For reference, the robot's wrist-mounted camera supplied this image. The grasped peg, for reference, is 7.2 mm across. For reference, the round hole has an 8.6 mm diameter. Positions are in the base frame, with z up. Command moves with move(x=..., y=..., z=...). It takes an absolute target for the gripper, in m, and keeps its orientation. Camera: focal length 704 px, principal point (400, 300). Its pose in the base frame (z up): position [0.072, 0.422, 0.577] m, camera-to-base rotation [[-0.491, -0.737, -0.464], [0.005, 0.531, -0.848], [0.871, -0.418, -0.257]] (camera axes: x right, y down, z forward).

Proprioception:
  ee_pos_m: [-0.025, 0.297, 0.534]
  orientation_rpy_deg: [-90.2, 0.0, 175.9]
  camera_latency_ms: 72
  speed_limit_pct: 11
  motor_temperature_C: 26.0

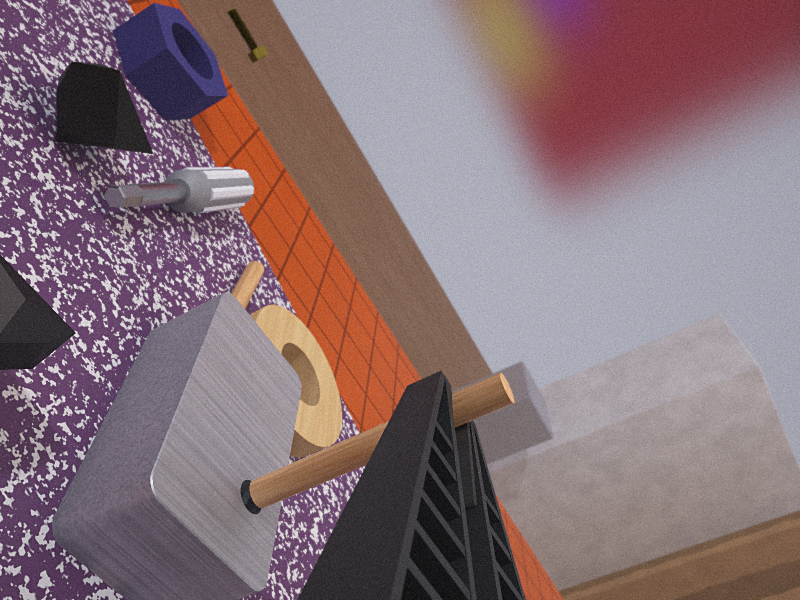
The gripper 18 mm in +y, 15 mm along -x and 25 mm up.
move(x=-0.040, y=0.315, z=0.559)

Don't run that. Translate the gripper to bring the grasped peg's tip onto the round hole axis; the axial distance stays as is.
move(x=-0.025, y=0.297, z=0.534)
